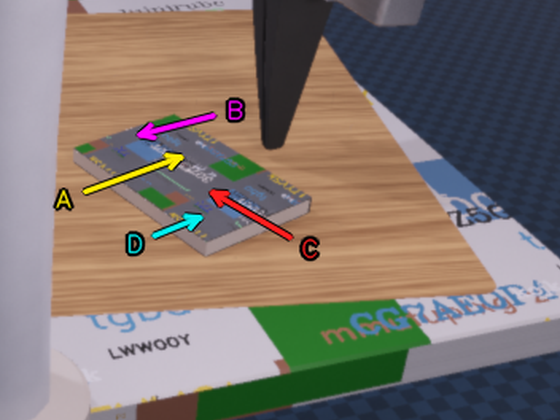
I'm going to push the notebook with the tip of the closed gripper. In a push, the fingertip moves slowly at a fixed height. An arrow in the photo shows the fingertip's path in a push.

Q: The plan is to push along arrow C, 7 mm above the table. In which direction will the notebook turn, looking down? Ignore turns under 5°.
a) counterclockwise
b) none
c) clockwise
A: b
